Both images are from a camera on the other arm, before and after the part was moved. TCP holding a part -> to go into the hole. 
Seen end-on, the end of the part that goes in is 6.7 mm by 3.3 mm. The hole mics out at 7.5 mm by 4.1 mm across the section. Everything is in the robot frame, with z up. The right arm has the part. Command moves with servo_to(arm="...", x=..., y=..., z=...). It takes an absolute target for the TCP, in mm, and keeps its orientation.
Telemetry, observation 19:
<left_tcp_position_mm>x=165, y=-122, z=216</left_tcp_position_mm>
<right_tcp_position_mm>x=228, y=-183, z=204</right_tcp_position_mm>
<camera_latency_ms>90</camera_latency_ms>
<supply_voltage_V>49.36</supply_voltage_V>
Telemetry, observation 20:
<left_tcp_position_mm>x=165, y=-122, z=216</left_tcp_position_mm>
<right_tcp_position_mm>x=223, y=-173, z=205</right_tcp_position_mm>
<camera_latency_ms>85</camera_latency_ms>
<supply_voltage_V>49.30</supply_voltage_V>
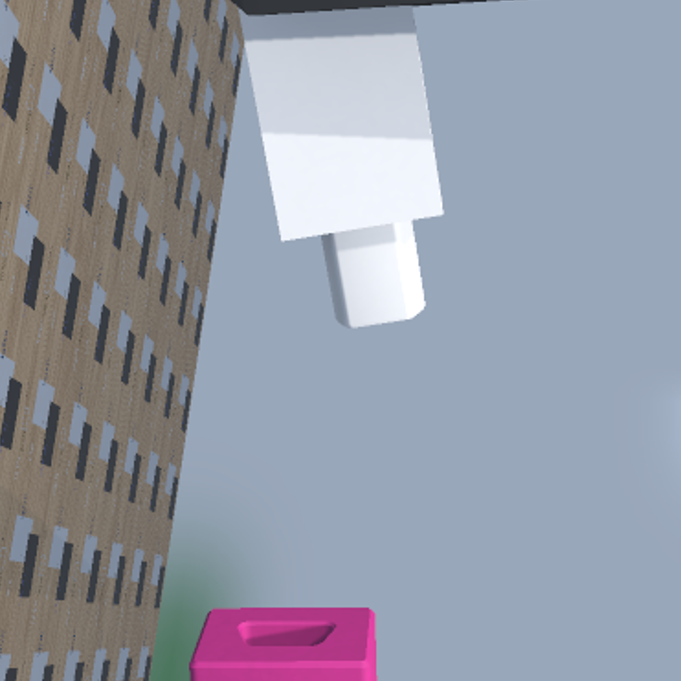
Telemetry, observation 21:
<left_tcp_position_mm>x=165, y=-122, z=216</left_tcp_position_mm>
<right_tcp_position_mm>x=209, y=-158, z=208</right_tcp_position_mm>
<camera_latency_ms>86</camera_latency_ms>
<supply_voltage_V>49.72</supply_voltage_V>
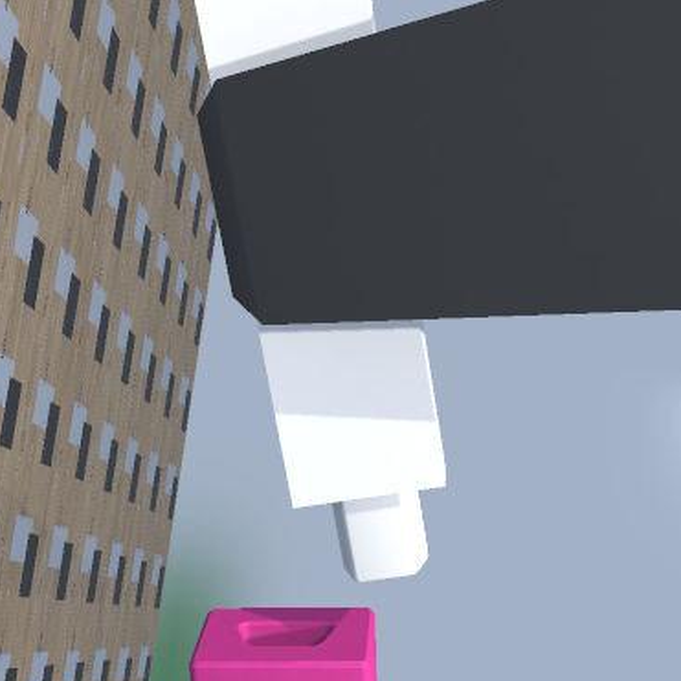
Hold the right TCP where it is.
servo_to(arm="right", x=209, y=-158, z=208)
